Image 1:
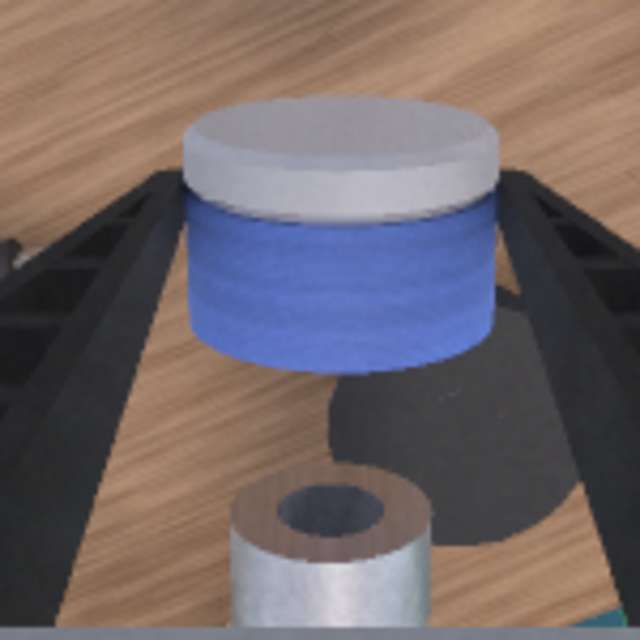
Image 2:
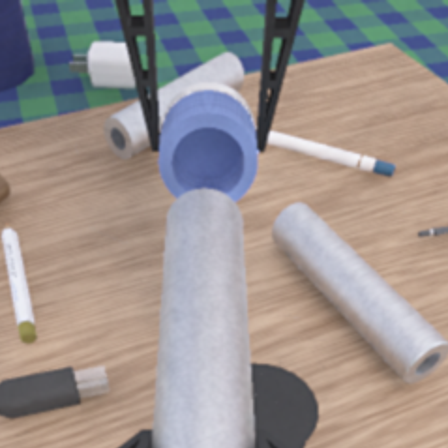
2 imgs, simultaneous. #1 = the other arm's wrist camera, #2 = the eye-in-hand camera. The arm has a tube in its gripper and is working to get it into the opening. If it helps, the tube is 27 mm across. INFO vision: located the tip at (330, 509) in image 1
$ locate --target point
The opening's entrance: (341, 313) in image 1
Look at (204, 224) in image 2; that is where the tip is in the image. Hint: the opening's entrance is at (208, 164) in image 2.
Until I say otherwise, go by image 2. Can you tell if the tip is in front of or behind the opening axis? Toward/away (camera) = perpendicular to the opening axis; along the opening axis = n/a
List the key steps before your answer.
Image 2: tip at (204, 224), opening at (208, 164)
Image 1: tip at (330, 509), opening at (341, 313)
Let g be the gap along the axis, d the offset away from image 2's camera, and s the offset to the right in image 2
s ≈ -1.4 mm
In image 2 it looks 18.8 mm out along the axis: 0.49 g + 0.87 d + 0.01 s = 18.8
In image 1 it looks 26.0 mm out along the axis: 0.94 g - 0.35 d = 26.0
Solving: g = 29.5 mm, d = 5.0 mm
So: Behind
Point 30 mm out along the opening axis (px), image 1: (341, 531)
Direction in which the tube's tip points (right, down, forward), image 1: [0.00, -0.96, -0.27]
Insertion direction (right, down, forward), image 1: [0.00, -0.96, -0.27]
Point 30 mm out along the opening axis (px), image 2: (208, 212)
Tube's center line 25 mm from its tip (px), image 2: (204, 270)
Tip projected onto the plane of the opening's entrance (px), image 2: (204, 177)
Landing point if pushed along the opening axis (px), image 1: (330, 300)

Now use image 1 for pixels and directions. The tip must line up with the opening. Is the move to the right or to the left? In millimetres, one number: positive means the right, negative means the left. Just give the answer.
1.4
